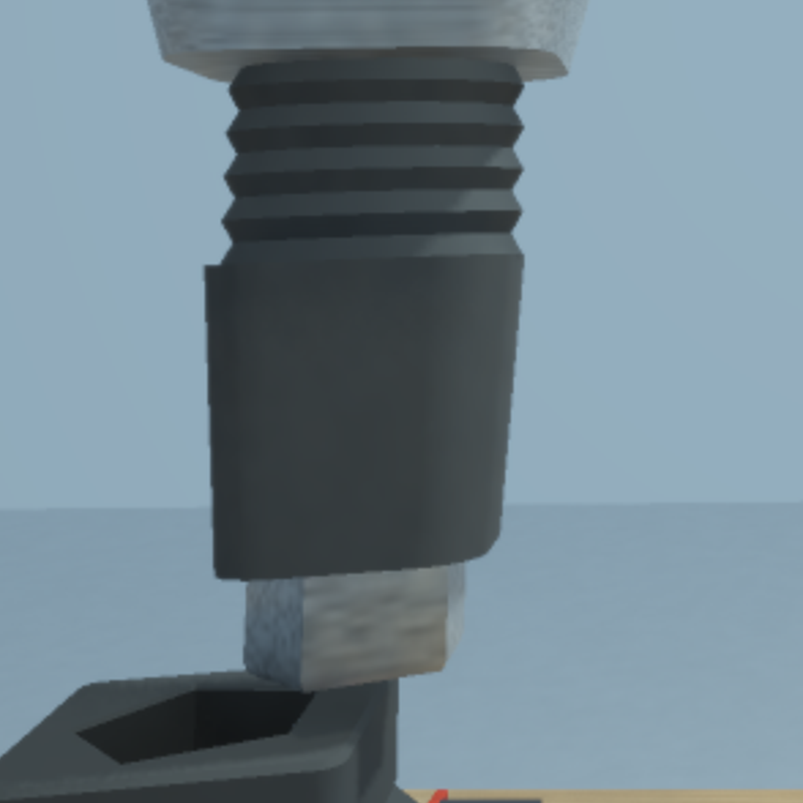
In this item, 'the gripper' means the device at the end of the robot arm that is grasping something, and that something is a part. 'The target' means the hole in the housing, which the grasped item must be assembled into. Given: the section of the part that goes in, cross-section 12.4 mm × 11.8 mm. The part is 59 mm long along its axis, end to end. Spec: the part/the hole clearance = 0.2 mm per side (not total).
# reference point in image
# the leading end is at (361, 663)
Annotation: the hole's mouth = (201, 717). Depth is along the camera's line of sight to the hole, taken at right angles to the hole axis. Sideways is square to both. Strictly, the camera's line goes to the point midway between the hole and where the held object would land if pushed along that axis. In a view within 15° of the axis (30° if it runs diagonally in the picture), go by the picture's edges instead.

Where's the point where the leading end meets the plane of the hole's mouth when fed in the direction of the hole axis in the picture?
(360, 707)

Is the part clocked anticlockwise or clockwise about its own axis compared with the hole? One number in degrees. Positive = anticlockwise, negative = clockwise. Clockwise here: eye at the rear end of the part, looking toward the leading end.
0

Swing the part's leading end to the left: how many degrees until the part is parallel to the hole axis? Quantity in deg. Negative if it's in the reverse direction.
-1

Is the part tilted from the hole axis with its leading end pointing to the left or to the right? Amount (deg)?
1° left

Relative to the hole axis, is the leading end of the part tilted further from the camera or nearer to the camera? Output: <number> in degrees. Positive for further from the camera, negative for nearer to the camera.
-4

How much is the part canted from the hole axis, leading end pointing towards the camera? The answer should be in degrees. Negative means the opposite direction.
4

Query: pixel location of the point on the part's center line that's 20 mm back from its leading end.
(372, 316)

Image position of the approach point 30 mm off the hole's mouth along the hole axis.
(219, 196)
